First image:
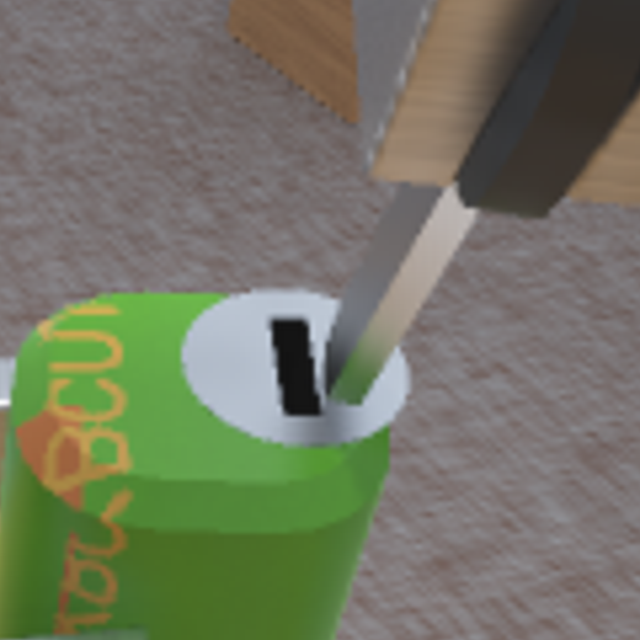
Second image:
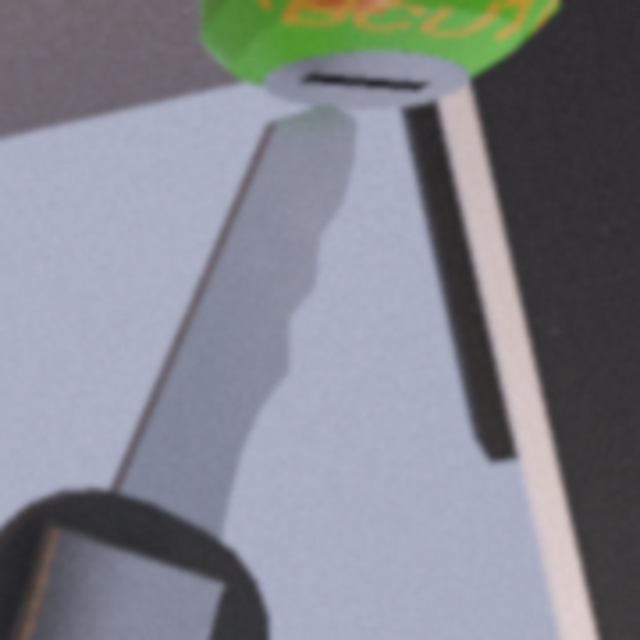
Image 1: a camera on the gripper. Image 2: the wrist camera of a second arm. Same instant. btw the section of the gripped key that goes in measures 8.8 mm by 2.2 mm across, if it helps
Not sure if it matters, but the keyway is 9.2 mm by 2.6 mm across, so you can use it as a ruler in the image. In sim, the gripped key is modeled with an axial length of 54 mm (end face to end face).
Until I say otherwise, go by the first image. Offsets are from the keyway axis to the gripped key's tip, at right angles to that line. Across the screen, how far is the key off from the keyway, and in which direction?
2.7 mm to the right

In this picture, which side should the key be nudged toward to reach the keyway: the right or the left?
It should be nudged toward the left.

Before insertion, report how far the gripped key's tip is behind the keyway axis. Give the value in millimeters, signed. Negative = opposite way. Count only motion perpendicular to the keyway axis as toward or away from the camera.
-0.5

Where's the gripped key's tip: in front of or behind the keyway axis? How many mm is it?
In front, 0.5 mm

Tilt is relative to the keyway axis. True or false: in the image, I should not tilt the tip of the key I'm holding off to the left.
True

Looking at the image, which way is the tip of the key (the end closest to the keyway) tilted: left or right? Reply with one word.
left

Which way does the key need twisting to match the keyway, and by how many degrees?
Counterclockwise, 9°

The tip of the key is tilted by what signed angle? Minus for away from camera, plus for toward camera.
-21°

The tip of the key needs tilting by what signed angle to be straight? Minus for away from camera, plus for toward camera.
+21°
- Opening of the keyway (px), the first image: (294, 365)
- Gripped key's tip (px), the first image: (341, 359)
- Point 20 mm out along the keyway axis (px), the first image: (359, 113)
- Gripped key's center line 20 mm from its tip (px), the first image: (426, 207)
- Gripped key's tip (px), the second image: (336, 113)
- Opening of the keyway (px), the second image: (364, 81)
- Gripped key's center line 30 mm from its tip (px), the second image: (182, 480)
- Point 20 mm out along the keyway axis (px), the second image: (365, 351)
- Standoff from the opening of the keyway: 1.9 mm
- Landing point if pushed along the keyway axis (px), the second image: (336, 89)
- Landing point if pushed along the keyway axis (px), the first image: (335, 380)

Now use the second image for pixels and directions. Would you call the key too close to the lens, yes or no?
No
